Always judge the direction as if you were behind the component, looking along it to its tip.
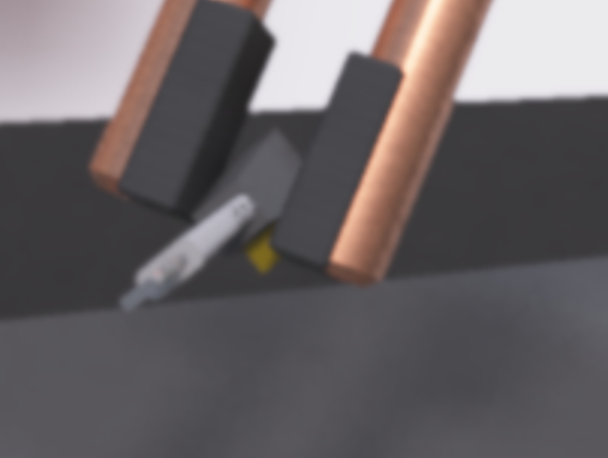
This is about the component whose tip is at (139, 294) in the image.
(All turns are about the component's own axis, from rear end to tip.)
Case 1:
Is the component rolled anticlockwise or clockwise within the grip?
Anticlockwise
